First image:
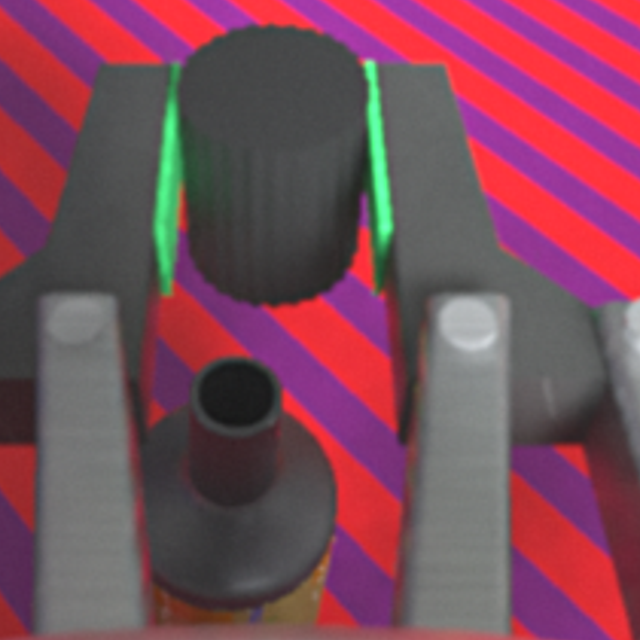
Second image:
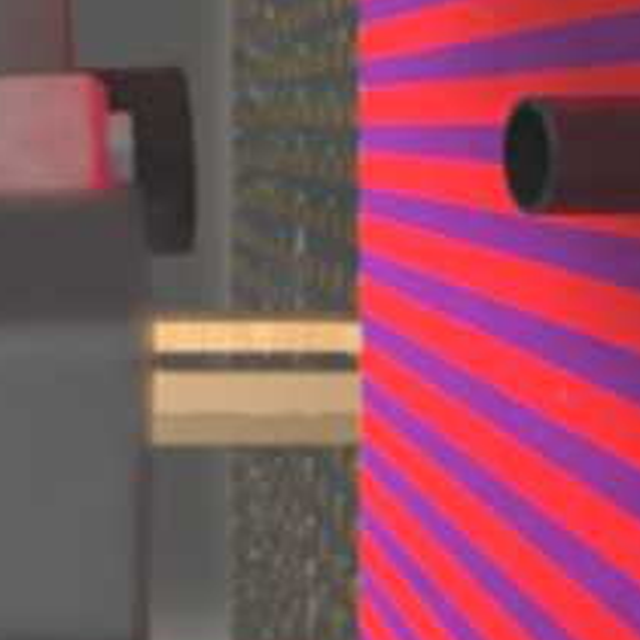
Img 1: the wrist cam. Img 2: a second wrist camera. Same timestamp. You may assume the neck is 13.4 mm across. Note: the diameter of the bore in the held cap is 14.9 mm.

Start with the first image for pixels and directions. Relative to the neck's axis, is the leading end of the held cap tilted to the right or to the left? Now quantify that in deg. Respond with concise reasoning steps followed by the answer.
Leading end at (273, 238)
20 mm back along its center line: (273, 111)
If it were straight, that would be at (285, 111)
The difference has a component of 12.0 px to the left
At about 9.66 px/mm, that's 12.0 / 9.66 = 1.2 mm
Its tail end leans asin(1.2 / 20) = 3° that way, so its leading end points to the right
Final answer: 3° right

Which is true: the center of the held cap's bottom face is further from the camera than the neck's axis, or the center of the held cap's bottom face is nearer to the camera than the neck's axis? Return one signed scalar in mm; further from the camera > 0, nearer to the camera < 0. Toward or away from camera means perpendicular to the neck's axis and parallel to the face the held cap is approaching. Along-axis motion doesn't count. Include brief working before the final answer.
The first image: leading end at (273, 238), neck at (236, 393)
The second image: leading end at (185, 159), neck at (526, 154)
Let g be the gap along the axis, d the offset away from the first image's camera, and s the offset to the right in the first image
s ≈ 3.0 mm
In the first image it looks 17.5 mm out along the axis: 0.54 g + 0.84 d - 0.01 s = 17.5
In the second image it looks 32.6 mm out along the axis: 0.91 g + 0.28 d - 0.3 s = 32.6
Solving: g = 37.9 mm, d = -3.5 mm
Final answer: -3.5
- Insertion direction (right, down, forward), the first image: [-0.06, 0.75, 0.66]
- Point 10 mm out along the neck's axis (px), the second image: (434, 154)
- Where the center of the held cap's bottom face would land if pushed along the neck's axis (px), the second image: (546, 160)
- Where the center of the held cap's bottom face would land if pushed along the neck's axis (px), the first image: (256, 418)

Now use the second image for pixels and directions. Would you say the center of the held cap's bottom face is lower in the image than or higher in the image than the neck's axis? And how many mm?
0.6 mm lower

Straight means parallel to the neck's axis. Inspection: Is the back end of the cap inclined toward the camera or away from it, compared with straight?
The back end is inclined 2° away from the camera.

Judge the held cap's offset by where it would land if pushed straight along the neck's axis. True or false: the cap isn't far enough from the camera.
True
